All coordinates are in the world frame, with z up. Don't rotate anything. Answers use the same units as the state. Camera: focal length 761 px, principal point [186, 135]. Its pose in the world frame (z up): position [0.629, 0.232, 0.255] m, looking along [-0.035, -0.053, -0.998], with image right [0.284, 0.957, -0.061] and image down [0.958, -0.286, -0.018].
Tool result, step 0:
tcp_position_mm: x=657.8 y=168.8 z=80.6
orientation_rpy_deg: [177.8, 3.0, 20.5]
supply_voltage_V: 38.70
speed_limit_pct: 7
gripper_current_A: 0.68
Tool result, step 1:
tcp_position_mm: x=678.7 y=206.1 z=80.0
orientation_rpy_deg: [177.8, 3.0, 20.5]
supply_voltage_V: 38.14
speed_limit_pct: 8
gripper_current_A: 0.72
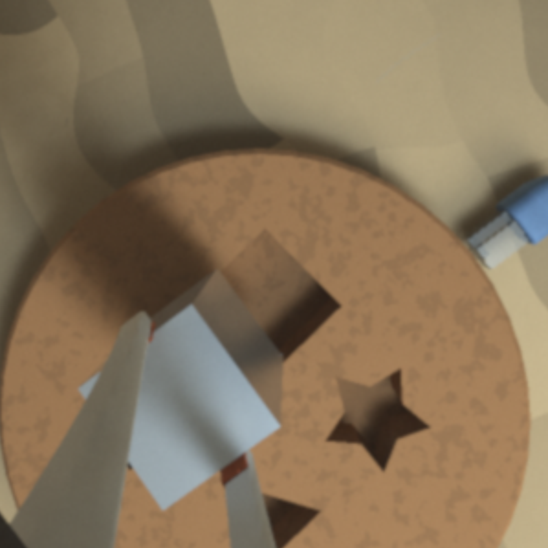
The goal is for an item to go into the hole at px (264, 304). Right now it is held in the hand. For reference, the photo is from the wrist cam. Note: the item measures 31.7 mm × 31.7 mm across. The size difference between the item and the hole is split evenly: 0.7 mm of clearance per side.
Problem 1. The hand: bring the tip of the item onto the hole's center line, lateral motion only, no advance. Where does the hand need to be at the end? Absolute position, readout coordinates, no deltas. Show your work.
Now at x=678.7 y=206.1 z=80.0
Move by x=-4.0 y=19.3 z=0.0
x: 678.7 - 4.0 = 674.7
y: 206.1 + 19.3 = 225.4
z: 80.0 + 0.0 = 80.0
Answer: x=674.7 y=225.4 z=80.0
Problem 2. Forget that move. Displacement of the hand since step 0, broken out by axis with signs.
x=20.9 y=37.3 z=-0.6
